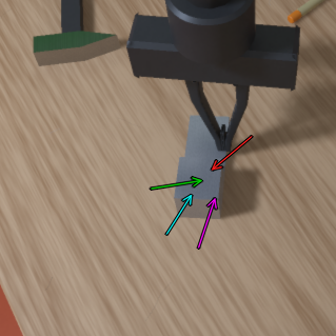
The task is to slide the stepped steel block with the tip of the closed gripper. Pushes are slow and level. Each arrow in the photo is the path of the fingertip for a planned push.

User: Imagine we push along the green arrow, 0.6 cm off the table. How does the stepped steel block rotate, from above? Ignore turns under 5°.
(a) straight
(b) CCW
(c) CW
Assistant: a
